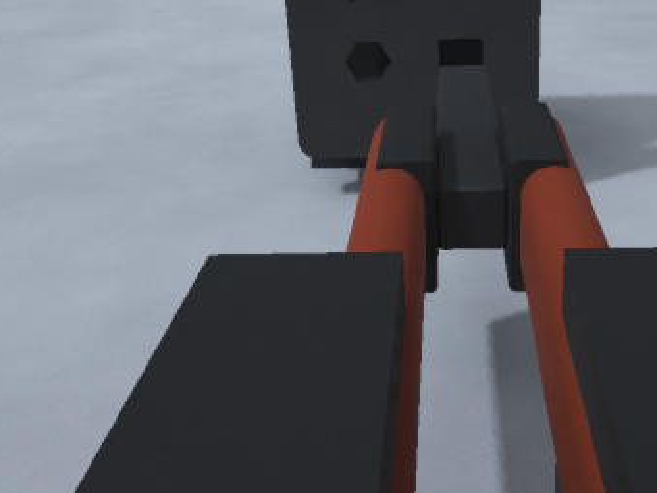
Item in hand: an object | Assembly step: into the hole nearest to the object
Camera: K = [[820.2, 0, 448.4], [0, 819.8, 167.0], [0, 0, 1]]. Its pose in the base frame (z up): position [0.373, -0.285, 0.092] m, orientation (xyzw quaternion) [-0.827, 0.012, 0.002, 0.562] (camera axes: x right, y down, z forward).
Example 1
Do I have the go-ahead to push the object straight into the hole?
Yes. It's lined up and straight, so push it straight in.
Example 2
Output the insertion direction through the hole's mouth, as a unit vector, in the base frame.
[0.01, 1.00, 0.00]
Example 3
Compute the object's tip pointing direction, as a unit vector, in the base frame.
[0.01, 1.00, 0.01]
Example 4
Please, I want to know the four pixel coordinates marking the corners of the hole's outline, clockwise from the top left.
(438, 39), (482, 38), (482, 81), (439, 82)
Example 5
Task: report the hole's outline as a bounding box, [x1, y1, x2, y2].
[438, 38, 482, 82]
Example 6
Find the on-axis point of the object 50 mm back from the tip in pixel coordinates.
(468, 167)
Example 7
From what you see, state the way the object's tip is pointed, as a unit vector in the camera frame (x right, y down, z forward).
[0.00, -0.37, 0.93]
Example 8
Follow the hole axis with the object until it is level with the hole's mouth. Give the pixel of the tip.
(460, 60)
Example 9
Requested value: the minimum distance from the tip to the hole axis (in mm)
0.1 mm
